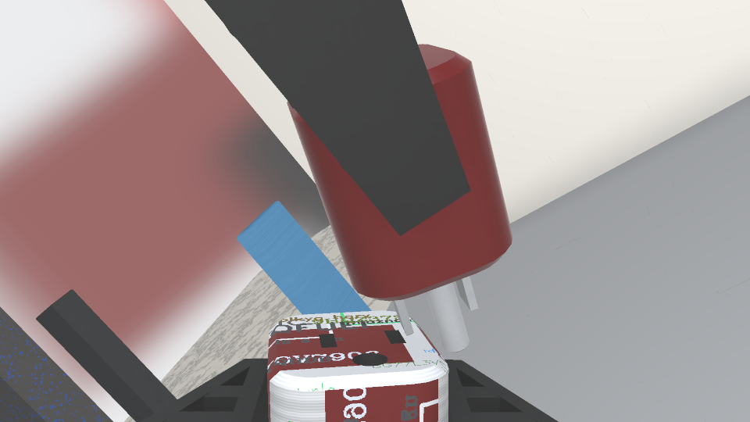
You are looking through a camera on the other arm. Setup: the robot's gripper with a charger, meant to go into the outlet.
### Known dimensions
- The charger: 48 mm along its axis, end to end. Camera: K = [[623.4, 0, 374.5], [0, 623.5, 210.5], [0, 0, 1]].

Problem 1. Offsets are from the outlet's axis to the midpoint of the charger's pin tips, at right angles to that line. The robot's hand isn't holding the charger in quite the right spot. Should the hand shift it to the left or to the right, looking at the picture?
It should shift it to the left.
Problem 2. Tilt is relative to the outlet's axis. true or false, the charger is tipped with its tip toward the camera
false
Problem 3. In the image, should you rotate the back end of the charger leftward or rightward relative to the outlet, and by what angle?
Rightward, 16°
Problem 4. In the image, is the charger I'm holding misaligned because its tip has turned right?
Yes
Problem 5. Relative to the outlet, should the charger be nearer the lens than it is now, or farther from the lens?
Nearer
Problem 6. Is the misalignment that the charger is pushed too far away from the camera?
Yes
